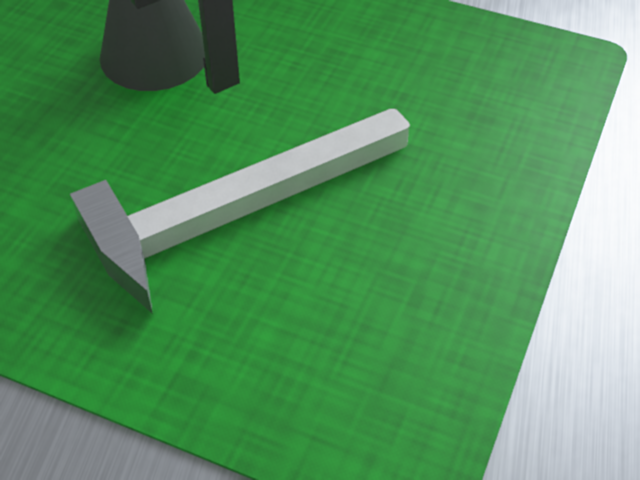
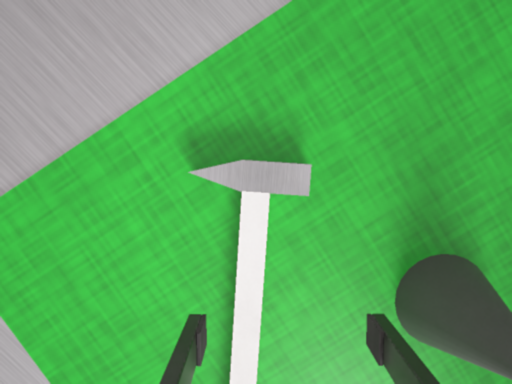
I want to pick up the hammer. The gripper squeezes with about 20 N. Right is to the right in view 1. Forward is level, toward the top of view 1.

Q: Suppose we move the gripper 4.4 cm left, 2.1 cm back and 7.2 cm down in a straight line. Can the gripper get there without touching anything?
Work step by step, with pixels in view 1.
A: Path of the gripper's tip: [183, 41] to [112, 175]
Height above the table: 10.9 cm to 3.7 cm
Nothing is in the way.
Answer: Yes
